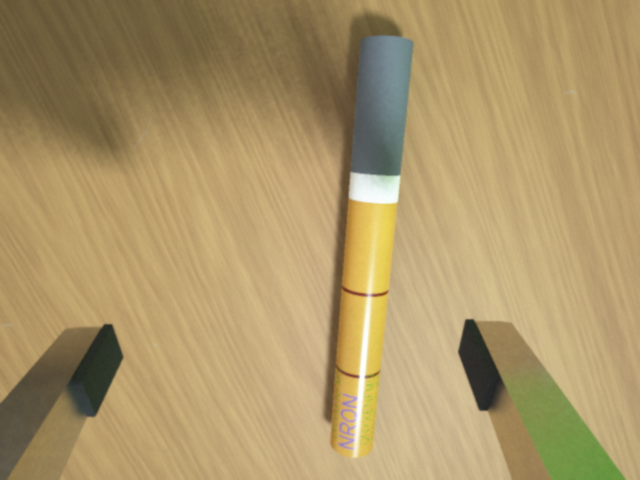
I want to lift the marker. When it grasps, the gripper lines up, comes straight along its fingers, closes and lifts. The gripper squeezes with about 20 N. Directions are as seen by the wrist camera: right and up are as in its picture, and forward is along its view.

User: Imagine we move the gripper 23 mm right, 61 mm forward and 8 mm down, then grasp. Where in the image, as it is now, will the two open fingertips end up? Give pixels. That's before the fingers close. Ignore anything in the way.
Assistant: (263, 323) and (472, 321)

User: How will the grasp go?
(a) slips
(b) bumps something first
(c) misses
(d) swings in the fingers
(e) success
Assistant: e

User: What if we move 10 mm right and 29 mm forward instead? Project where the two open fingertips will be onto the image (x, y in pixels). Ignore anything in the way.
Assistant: (203, 316) and (465, 313)

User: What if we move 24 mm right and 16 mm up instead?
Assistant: (231, 265) and (572, 260)

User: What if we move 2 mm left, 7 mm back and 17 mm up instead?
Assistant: (93, 263) and (460, 258)
